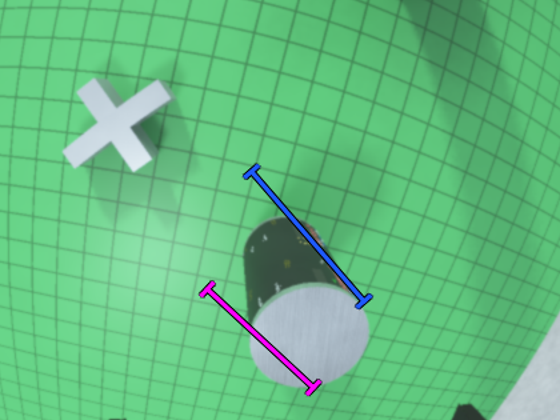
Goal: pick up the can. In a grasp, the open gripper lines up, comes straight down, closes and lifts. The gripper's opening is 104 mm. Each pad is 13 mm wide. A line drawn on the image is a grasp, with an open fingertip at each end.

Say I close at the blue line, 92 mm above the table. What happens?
A finger catches its edge, and pushes it aside.
